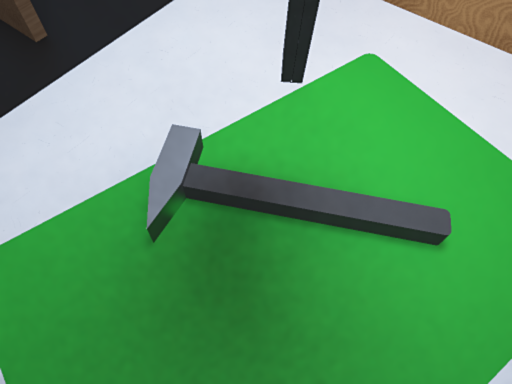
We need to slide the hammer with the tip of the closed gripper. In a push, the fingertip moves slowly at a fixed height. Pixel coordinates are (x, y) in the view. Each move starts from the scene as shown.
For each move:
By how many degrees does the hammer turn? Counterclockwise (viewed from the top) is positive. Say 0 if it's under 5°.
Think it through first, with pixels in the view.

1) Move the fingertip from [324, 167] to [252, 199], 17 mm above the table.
Center of mass: [191, 176]
Looking along the push, its line passes 47 mm left of the center of mass.
Pushing on the left turns it clockwise.
Answer: -26

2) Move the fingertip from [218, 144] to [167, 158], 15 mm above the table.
Center of mass: [191, 176]
Looking along the push, its line passes 23 mm right of the center of mass.
Pushing on the right turns it counterclockwise.
Answer: 24

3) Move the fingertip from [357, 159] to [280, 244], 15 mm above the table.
Center of mass: [191, 176]
Looking along the push, its line passes 97 mm left of the center of mass.
Pushing on the left turns it clockwise.
Answer: -36

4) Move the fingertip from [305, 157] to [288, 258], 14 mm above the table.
Center of mass: [191, 176]
Looking along the push, its line passes 93 mm left of the center of mass.
Pushing on the left turns it clockwise.
Answer: -38

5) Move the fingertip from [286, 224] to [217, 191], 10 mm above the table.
Center of mass: [191, 176]
Looking along the push, its line passes 1 mm left of the center of mass.
The fingertip meets that side 74° from head-on, so it slides along it, and the force ends up right of the center of mass.
That turns it counterclockwise.
Answer: 19

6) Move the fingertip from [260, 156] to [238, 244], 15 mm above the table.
Center of mass: [191, 176]
Looking along the push, its line passes 54 mm left of the center of mass.
Pushing on the left turns it clockwise.
Answer: -50
